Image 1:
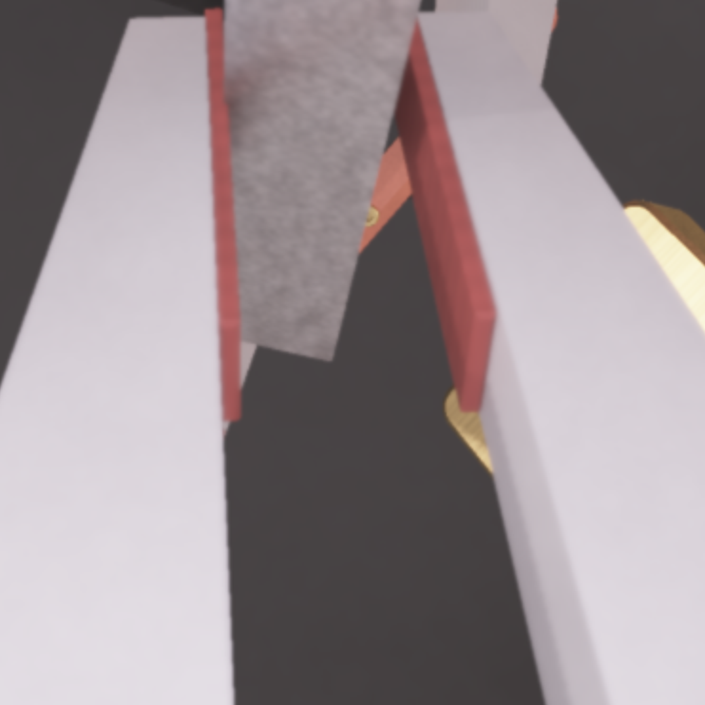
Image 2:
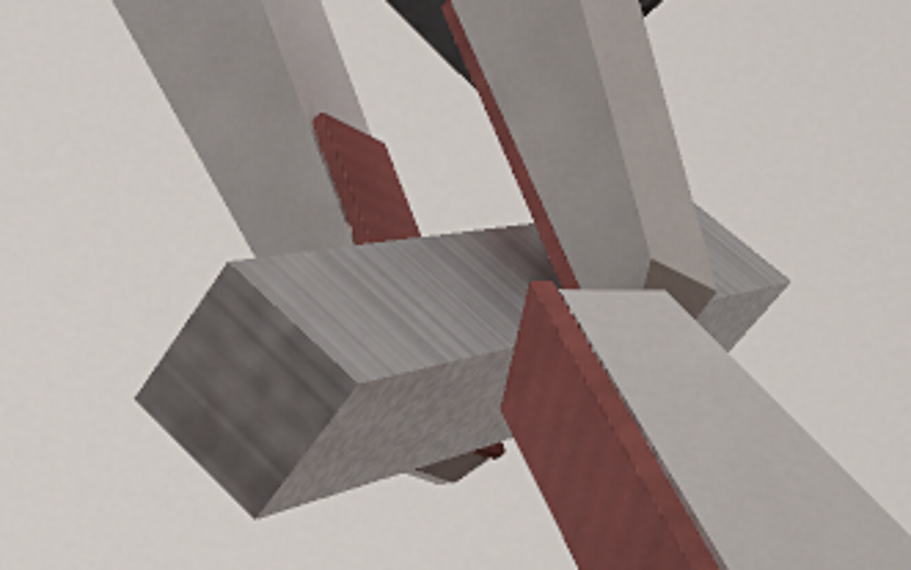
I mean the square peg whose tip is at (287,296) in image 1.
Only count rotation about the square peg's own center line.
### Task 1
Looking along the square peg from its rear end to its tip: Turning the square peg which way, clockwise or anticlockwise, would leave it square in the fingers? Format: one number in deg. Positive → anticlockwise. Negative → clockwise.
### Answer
15
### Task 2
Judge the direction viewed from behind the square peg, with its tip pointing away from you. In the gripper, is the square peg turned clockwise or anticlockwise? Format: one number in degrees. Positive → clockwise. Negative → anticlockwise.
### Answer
15
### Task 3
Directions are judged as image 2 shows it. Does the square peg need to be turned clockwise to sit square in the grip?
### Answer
yes
